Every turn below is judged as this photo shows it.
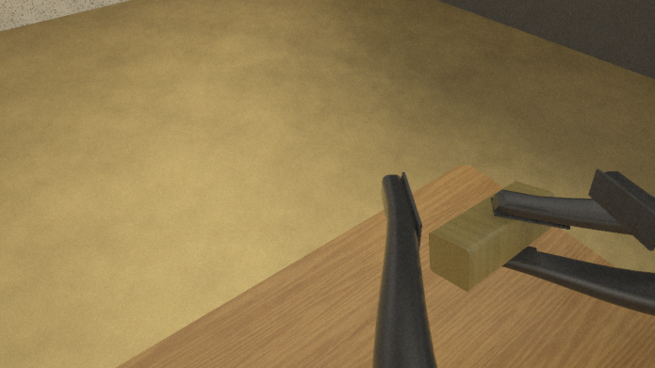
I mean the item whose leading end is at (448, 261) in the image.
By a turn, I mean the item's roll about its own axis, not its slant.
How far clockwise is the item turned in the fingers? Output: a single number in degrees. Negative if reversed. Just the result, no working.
-22.9
